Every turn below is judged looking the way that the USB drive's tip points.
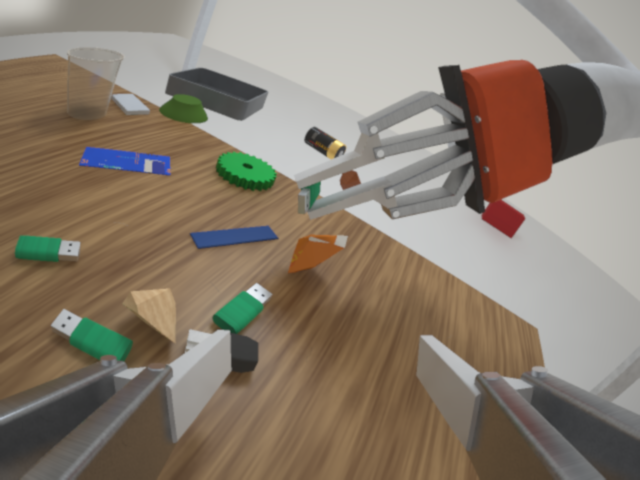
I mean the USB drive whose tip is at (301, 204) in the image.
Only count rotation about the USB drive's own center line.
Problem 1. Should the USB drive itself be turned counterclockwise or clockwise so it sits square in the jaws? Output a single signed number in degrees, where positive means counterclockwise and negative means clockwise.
-20
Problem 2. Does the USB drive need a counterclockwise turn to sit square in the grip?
No
